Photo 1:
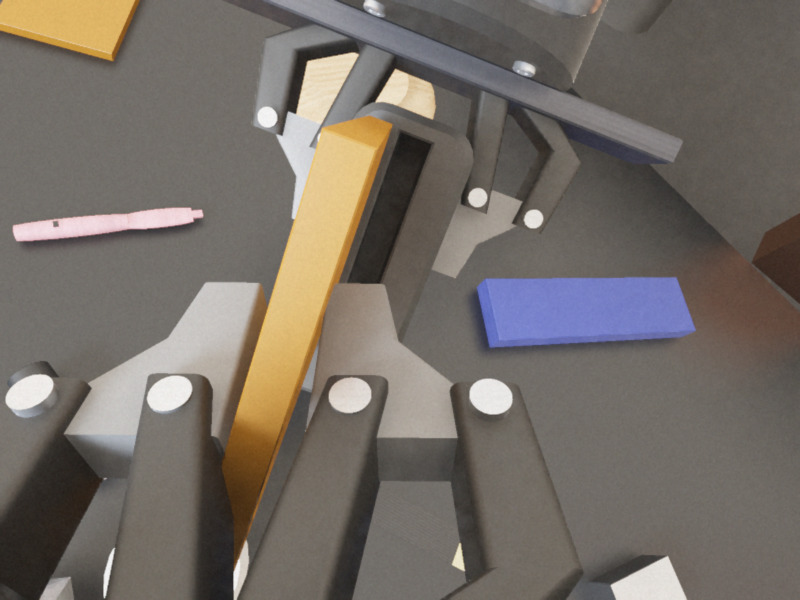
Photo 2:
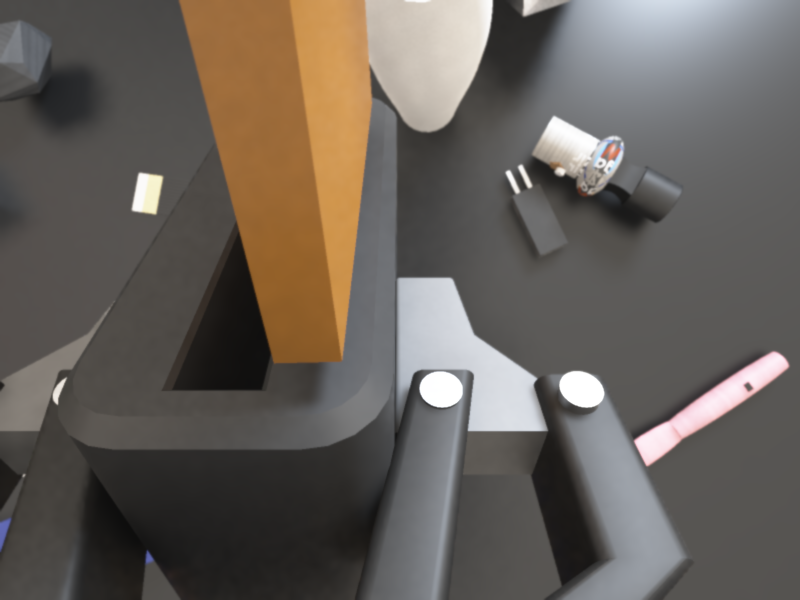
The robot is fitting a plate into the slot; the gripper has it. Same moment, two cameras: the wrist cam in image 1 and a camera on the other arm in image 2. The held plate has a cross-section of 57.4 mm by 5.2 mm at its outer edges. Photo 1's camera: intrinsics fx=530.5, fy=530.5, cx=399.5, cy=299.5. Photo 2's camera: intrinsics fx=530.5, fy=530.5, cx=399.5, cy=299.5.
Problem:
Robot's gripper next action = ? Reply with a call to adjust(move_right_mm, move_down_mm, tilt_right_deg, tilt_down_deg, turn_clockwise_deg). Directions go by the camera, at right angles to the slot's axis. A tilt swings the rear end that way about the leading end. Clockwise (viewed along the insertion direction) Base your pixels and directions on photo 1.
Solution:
adjust(7.0, 4.8, -1, -2, 0)

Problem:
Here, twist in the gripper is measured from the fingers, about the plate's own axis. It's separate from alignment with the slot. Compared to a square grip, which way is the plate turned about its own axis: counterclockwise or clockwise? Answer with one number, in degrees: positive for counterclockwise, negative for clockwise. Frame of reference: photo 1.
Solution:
-19.8

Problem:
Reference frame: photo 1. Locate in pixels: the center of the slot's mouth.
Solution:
(371, 261)

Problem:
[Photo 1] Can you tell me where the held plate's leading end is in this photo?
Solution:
(339, 243)

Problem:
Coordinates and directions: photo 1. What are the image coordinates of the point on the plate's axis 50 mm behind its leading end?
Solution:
(299, 330)

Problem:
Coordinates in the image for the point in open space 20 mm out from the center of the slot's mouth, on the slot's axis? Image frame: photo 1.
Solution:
(363, 285)

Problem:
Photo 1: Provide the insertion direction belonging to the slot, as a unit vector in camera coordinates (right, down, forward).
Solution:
[0.03, -0.31, 0.95]

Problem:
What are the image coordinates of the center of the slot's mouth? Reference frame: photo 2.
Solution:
(278, 202)

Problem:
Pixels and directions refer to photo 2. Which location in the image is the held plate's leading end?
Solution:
(340, 188)

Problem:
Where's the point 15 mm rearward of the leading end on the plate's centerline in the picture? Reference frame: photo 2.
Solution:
(324, 54)

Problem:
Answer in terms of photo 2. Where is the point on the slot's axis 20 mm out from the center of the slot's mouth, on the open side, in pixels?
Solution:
(248, 29)

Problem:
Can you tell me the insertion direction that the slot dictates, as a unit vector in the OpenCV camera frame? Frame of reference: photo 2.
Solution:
[0.00, 0.76, 0.65]

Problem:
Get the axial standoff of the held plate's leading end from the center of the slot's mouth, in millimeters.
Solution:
3.1 mm

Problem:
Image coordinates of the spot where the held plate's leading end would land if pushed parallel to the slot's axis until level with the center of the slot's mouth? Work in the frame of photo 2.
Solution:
(342, 211)

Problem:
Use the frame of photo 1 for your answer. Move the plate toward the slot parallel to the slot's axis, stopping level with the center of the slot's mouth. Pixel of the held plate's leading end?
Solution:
(341, 240)

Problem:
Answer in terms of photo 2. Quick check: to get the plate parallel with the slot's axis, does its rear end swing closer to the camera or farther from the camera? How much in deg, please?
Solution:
Closer, 1.5°

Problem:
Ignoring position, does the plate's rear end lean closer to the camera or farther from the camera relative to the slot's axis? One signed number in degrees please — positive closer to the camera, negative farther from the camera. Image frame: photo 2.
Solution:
-1.5
